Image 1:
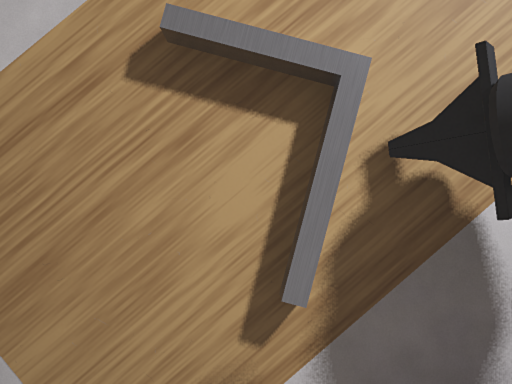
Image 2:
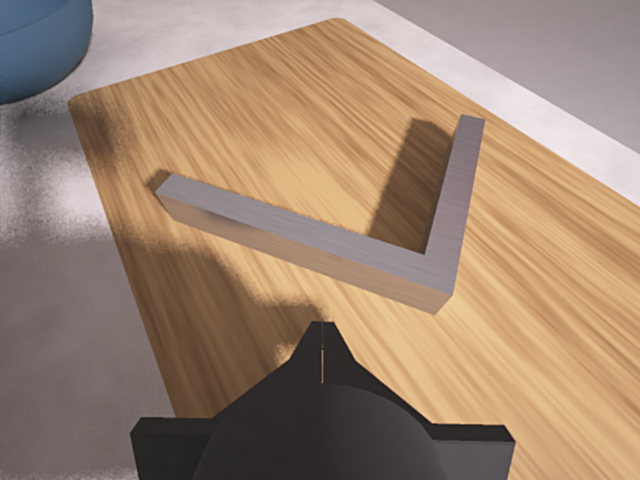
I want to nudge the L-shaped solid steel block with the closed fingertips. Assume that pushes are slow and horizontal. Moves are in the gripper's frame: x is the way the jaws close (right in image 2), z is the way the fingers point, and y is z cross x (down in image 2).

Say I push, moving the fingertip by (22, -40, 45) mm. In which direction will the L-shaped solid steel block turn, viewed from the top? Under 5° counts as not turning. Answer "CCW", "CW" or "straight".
straight
